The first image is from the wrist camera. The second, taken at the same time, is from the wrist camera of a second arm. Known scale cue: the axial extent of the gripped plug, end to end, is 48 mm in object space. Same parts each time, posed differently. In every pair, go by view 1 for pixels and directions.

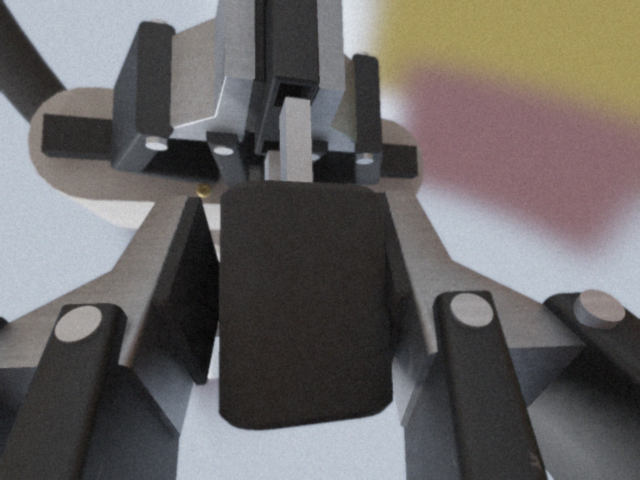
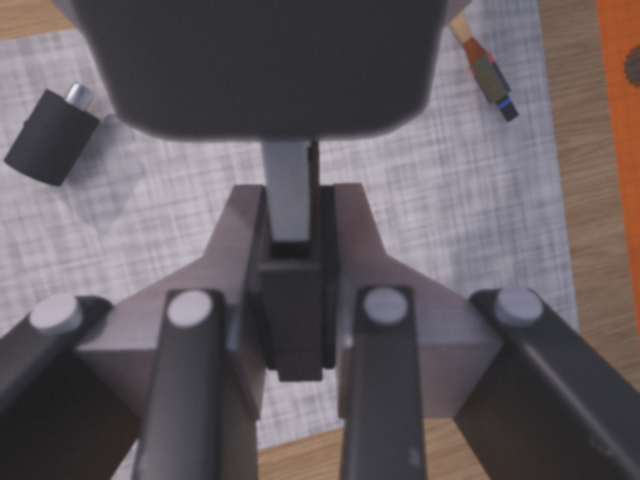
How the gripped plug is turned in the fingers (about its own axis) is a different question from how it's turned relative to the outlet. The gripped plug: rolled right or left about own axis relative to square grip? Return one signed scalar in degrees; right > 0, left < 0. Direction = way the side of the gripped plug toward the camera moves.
13.9
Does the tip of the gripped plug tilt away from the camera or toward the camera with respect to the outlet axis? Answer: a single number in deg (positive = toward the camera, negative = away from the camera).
-0.2
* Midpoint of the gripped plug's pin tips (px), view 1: (283, 133)
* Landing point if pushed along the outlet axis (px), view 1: (283, 125)
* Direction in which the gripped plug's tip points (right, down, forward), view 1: [-0.03, -0.99, 0.15]
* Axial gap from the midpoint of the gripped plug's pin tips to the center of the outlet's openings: 1.7 mm

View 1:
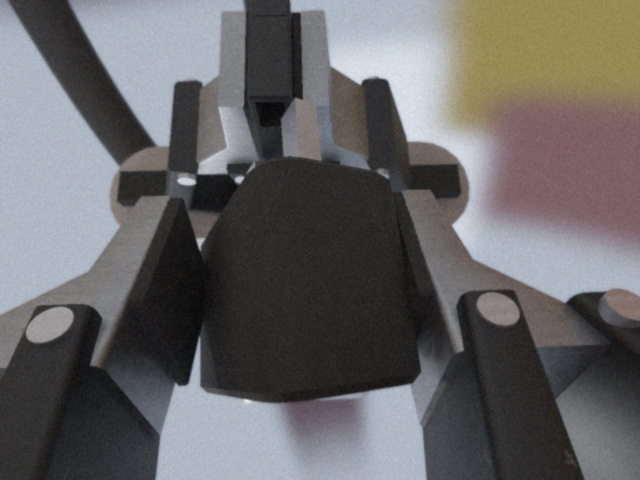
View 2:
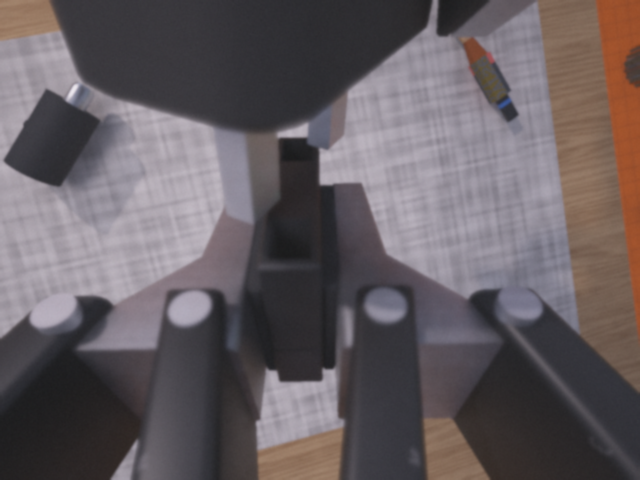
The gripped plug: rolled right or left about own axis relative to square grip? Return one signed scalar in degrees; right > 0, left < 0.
26.5
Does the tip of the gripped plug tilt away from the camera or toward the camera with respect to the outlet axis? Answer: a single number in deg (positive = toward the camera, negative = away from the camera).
-1.2
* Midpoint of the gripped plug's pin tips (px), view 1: (275, 141)
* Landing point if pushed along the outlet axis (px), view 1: (275, 138)
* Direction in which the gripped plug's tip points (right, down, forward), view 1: [-0.09, -0.95, 0.29]
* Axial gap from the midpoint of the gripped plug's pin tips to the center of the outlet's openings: 0.8 mm

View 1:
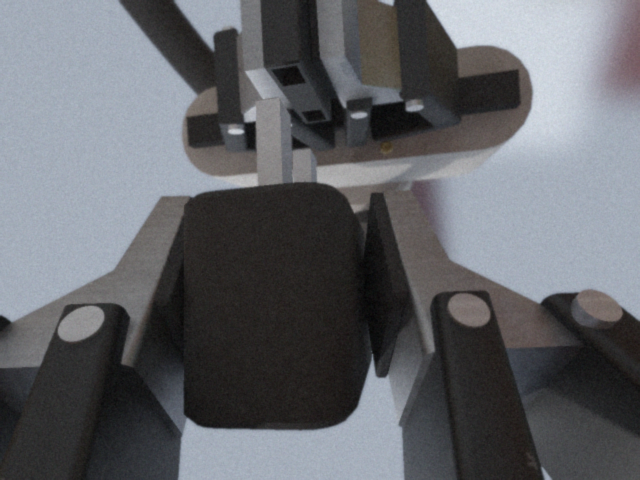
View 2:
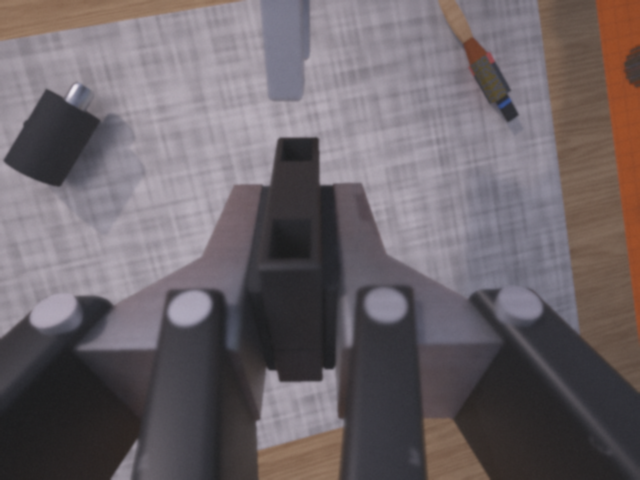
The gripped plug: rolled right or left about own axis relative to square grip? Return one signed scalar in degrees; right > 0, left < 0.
-12.3
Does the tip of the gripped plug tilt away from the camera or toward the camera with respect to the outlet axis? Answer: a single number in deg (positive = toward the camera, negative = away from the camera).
-5.4
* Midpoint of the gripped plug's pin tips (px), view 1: (291, 133)
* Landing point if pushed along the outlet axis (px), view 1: (288, 73)
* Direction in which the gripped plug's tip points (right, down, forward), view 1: [-0.05, -0.99, 0.13]
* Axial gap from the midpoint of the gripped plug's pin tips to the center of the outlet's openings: 11.9 mm

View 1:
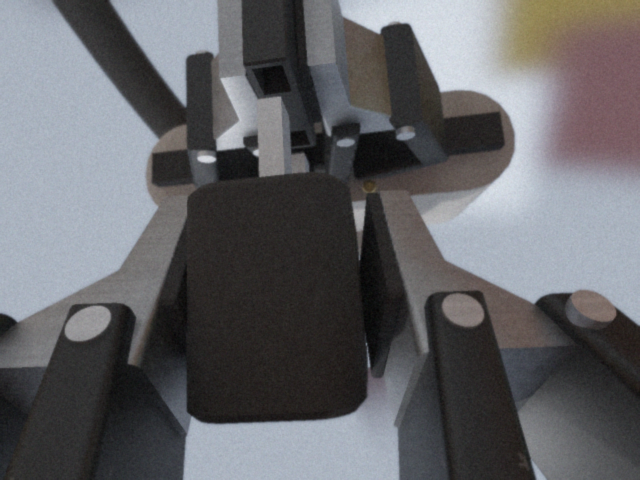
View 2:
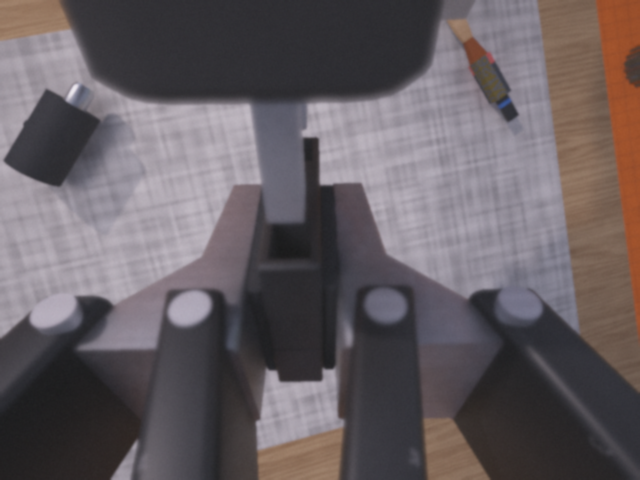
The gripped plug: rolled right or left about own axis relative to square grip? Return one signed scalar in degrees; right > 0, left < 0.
-8.5
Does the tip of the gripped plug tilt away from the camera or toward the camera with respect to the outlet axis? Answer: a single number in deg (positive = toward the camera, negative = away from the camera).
0.2
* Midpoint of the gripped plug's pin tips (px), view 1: (287, 135)
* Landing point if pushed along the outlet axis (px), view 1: (286, 114)
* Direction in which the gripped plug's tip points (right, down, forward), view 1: [-0.07, -0.98, 0.19]
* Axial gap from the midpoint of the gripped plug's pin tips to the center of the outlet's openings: 4.7 mm

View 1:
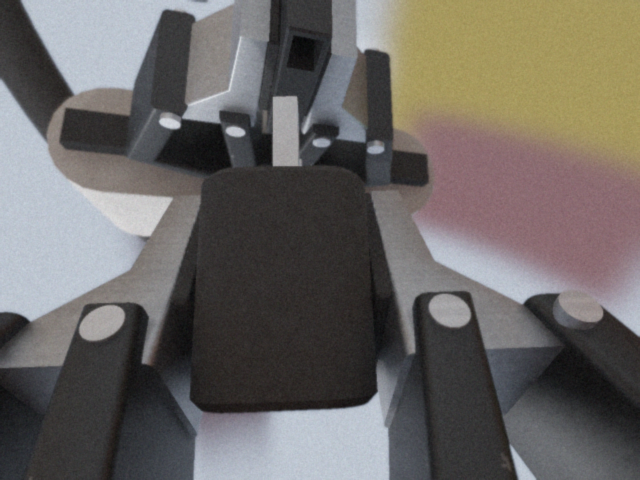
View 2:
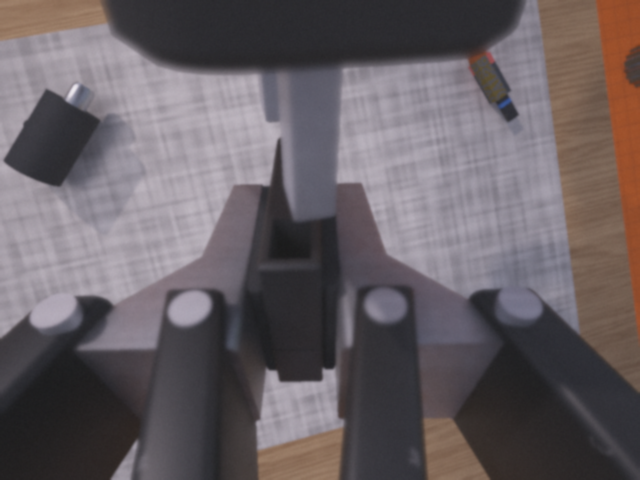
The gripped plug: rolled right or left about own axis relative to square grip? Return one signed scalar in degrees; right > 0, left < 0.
0.1
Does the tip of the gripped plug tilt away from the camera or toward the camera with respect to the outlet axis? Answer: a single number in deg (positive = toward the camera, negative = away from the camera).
0.3
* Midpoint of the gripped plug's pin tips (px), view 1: (290, 138)
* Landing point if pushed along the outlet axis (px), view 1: (290, 105)
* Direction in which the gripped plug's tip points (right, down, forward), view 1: [-0.03, -0.97, 0.25]
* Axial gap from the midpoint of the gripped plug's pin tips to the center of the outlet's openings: 7.8 mm
